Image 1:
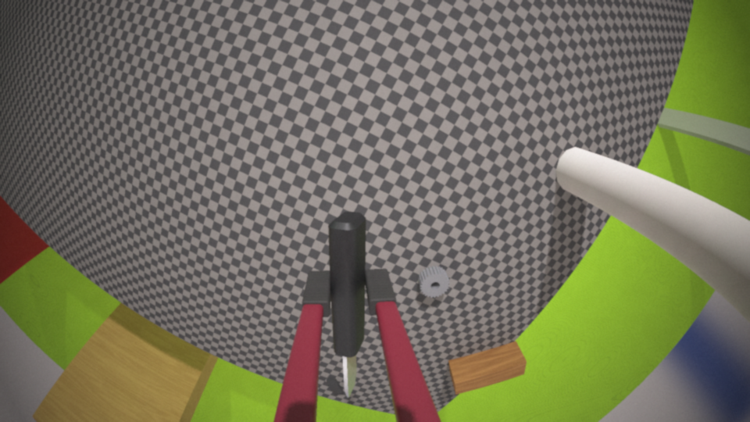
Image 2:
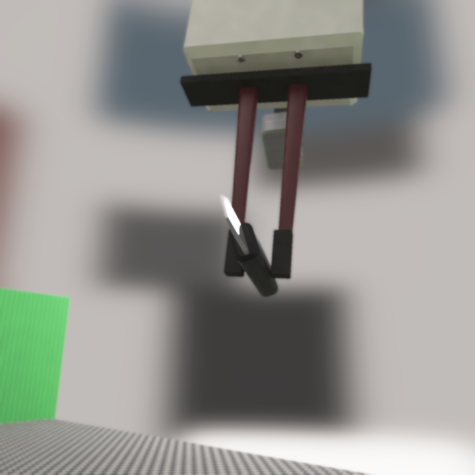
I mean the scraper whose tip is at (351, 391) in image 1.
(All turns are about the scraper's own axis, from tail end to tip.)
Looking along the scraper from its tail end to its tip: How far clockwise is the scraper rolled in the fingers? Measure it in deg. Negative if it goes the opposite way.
+20.7
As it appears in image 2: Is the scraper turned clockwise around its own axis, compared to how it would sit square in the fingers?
No
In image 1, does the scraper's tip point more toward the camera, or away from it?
Away
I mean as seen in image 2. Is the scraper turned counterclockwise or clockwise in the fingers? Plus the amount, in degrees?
Counterclockwise, 20.7°
